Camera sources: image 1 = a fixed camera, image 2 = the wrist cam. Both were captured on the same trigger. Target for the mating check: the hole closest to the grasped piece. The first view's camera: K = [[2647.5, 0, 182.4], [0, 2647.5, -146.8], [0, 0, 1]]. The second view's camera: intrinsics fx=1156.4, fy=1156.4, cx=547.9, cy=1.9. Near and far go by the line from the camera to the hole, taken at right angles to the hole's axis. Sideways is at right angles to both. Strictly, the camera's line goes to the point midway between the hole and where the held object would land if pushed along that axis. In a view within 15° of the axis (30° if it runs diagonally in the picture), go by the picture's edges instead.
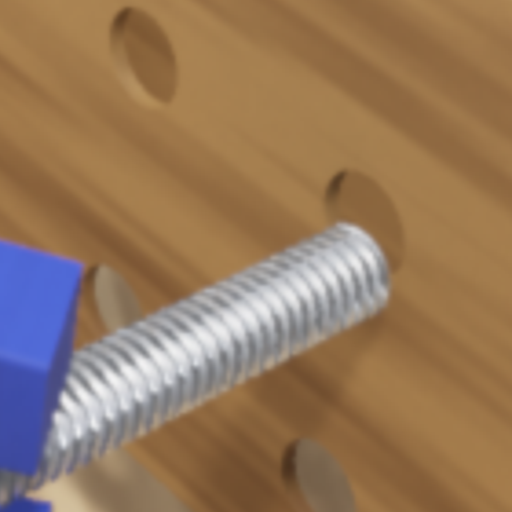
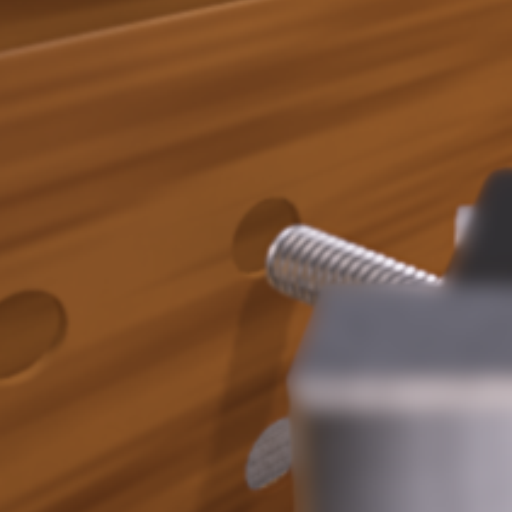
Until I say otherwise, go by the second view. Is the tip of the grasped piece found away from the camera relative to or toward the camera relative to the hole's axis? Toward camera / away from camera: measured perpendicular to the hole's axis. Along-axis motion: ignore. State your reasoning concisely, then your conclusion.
The second view: leading end at [290, 257], hole at [267, 237]
The first view: leading end at [358, 267], hole at [363, 225]
Let g be the gap along the axis, d the offset away from the second view's camera, and s the offset downward in the second view
s ≈ 0.8 mm
In the second view it looks 3.4 mm out along the axis: 0.67 g + 0.74 d = 3.4
In the first view it looks 3.0 mm across the axis (down is positive): 1.0 d + 0.03 s = 3.0
Solving: g = 1.8 mm, d = 3.0 mm
Final answer: away
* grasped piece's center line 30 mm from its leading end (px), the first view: [81, 406]
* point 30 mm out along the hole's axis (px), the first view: [77, 354]
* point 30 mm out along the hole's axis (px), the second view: [453, 329]
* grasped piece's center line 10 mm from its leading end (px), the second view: [350, 282]
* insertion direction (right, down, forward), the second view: [-0.76, -0.17, 0.63]
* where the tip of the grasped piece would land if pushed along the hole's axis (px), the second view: [280, 252]
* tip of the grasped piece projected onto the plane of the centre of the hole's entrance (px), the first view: [374, 260]
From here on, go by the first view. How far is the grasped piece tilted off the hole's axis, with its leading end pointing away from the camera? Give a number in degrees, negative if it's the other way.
2
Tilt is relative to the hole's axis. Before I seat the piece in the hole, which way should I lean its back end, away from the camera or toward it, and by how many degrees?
Away from the camera, by 2 degrees.
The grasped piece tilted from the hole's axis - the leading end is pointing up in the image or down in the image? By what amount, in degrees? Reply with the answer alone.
up, 1 deg
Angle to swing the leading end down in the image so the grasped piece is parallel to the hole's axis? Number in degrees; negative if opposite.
1
